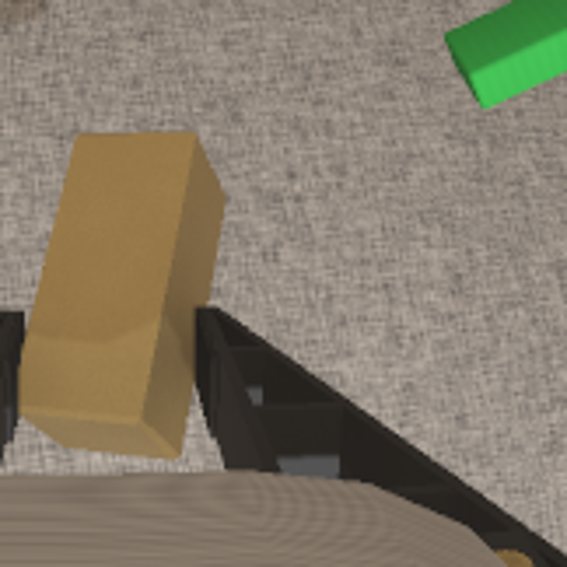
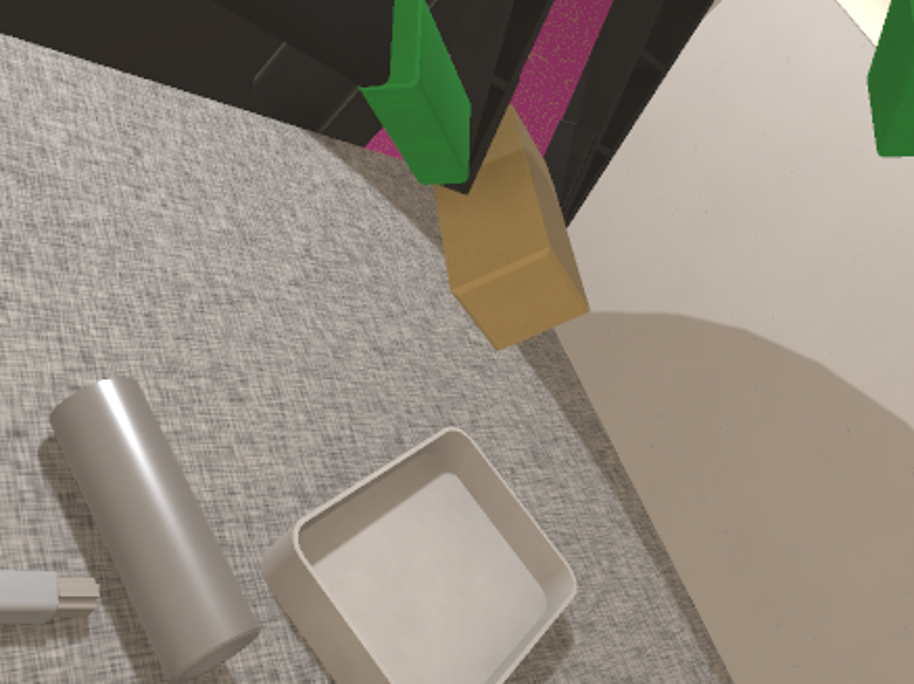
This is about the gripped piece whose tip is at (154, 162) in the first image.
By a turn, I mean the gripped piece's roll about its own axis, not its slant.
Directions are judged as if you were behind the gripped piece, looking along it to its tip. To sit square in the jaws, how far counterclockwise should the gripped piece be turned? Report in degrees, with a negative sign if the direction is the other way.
-19
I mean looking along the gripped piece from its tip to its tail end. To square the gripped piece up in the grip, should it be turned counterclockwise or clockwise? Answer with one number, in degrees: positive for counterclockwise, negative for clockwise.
19
